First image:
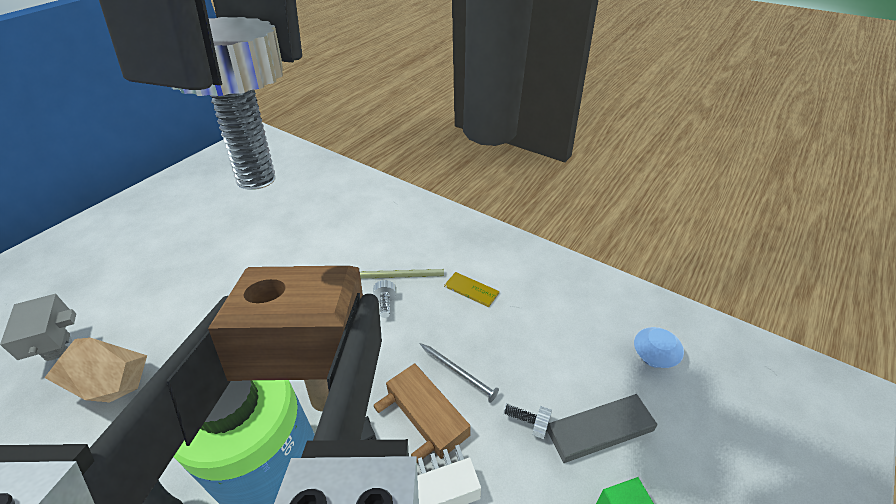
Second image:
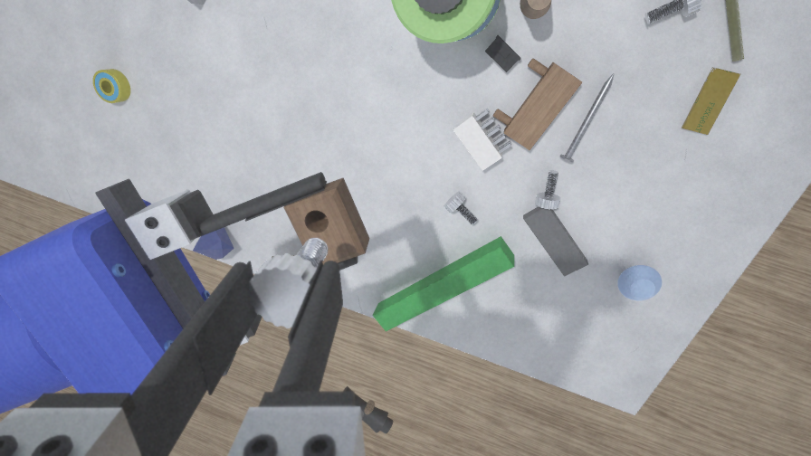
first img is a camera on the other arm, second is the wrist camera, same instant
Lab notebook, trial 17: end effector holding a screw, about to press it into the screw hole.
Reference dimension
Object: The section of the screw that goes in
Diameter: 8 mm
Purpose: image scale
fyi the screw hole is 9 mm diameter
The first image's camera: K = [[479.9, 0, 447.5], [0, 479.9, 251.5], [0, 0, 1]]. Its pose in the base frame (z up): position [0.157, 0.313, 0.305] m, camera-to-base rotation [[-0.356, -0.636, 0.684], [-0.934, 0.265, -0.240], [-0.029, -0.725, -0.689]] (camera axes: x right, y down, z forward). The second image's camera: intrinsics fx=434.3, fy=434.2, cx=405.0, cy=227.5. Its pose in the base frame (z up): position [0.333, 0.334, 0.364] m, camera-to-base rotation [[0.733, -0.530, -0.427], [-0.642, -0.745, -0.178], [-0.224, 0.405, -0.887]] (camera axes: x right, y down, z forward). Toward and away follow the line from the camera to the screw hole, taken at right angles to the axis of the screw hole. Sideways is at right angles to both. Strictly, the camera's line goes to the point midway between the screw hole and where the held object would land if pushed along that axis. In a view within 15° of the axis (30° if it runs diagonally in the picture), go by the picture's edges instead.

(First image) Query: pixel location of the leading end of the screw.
[256, 180]

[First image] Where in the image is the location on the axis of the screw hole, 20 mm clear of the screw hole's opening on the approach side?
[243, 211]

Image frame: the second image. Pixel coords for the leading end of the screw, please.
[316, 248]

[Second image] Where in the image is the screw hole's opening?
[316, 221]

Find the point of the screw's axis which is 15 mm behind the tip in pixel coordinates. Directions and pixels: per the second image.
[300, 271]

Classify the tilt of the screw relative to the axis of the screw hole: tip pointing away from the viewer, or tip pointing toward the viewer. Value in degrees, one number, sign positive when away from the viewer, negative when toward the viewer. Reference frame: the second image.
-6

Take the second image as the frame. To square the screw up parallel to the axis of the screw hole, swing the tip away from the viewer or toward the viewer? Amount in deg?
6 degrees away

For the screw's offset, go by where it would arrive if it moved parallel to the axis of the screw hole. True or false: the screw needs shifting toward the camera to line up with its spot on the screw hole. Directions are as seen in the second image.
False

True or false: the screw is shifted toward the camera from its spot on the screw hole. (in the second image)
True

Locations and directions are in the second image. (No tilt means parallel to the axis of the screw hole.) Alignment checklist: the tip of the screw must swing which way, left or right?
left

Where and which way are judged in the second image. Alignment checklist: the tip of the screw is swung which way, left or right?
right

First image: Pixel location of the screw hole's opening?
[264, 290]

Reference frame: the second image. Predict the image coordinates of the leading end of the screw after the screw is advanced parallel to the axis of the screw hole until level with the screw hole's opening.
[331, 221]

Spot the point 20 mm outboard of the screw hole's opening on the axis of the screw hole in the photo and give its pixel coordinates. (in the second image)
[303, 242]

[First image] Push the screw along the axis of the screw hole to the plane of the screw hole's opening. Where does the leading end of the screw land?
[280, 277]

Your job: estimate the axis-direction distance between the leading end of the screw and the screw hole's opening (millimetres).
24

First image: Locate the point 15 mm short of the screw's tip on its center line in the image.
[237, 110]
